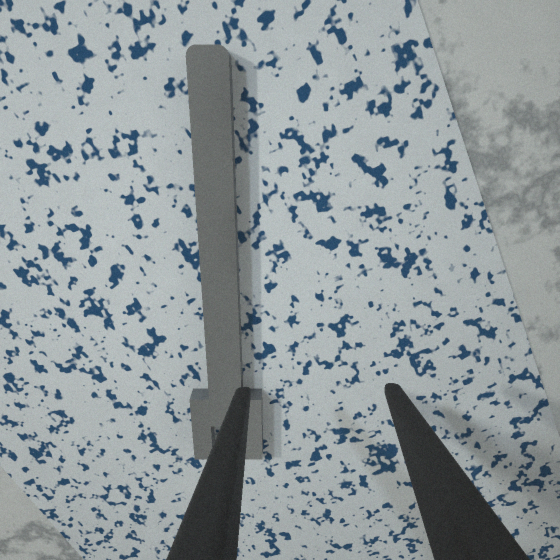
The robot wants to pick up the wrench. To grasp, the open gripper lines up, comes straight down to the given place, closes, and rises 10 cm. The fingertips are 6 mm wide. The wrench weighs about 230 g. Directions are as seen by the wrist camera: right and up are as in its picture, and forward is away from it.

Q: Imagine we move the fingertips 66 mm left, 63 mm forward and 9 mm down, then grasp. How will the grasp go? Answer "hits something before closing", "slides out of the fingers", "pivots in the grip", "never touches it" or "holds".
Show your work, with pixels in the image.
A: Open fingertips: (121, 378) and (215, 376)
Their height above the table: 4 mm
Way in: a finger hits the wrench at (216, 386).
Answer: hits something before closing

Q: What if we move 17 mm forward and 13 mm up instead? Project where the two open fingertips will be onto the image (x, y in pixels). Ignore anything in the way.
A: (253, 345) and (374, 341)

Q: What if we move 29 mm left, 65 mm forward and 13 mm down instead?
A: (198, 385) and (291, 382)

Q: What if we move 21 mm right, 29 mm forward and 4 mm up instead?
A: (307, 363) and (420, 360)

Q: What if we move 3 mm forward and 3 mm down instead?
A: (251, 397) and (382, 394)
